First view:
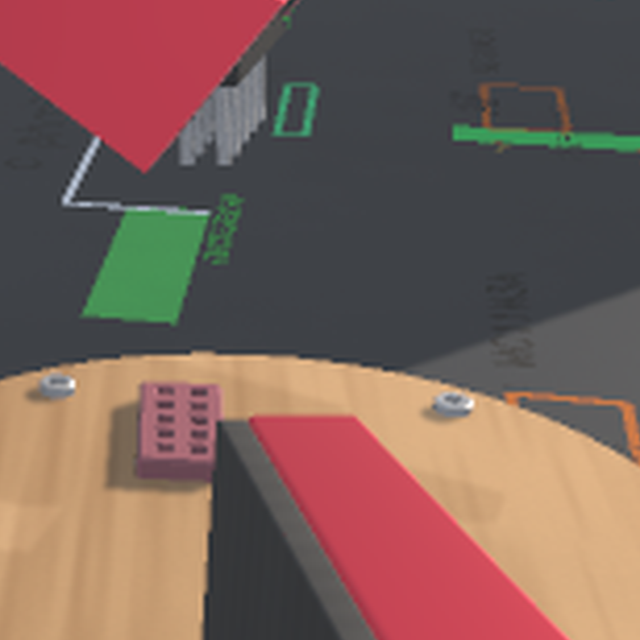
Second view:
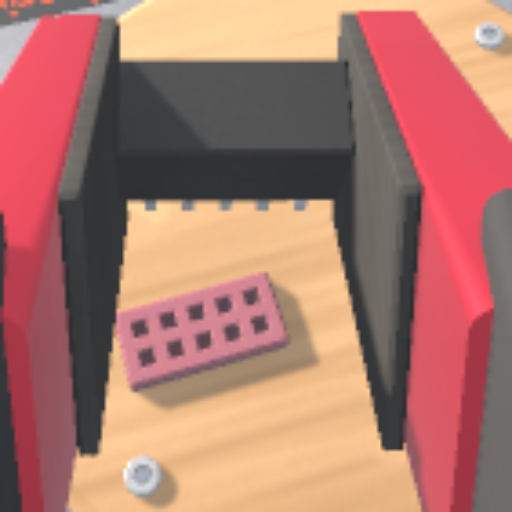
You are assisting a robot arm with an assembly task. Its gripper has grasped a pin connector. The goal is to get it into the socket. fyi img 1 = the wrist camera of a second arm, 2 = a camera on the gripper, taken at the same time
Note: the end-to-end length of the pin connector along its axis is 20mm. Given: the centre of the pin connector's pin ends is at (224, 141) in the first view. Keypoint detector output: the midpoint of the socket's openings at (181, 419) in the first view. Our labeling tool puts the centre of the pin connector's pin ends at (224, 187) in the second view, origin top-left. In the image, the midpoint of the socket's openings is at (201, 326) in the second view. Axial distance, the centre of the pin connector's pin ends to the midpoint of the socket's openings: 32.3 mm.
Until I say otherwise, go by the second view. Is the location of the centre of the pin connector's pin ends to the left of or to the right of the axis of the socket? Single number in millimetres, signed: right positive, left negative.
2.3
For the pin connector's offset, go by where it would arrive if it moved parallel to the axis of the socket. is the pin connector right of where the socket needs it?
yes
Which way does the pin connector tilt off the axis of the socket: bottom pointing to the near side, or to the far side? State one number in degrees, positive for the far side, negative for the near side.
6.0
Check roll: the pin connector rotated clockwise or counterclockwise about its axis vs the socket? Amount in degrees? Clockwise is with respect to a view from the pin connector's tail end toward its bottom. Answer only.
15.1° clockwise
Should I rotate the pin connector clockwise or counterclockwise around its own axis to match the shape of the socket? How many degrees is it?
15.1° counterclockwise
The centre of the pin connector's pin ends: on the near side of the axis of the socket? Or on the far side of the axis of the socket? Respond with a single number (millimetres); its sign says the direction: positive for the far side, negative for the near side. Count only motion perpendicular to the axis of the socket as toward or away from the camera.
3.2
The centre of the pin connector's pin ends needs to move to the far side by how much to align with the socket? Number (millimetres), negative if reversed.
-3.2
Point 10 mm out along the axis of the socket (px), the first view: (186, 334)
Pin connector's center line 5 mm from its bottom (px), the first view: (222, 92)
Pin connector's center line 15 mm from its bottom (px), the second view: (231, 128)
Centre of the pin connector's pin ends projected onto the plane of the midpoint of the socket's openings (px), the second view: (220, 300)
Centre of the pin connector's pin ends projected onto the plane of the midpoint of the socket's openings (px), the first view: (204, 433)
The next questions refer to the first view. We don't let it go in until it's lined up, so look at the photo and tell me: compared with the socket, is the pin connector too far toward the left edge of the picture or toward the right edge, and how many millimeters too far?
Toward the right edge, 2.5 mm
